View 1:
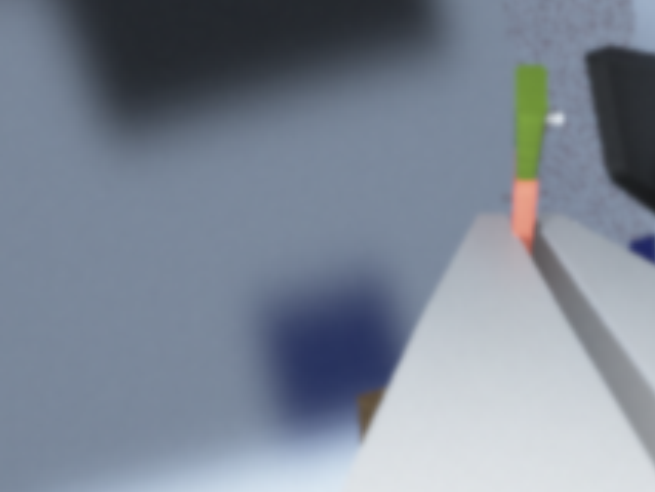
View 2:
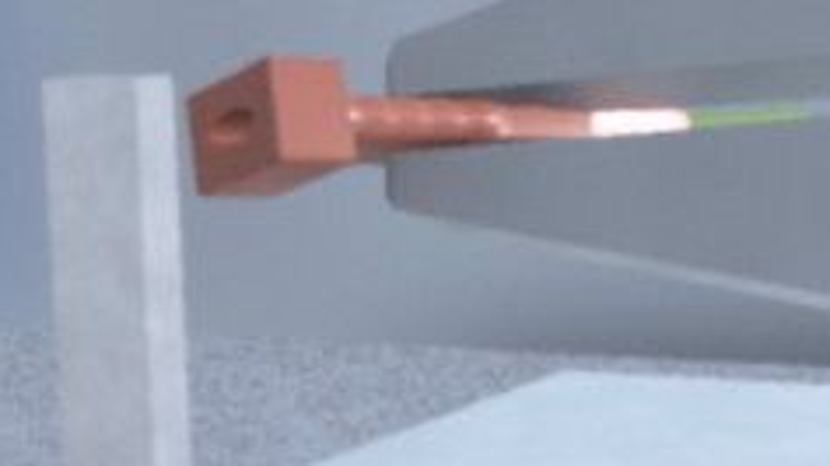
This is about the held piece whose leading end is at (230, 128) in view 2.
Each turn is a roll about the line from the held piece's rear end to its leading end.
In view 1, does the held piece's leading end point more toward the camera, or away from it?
away
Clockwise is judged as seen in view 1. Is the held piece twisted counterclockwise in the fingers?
no
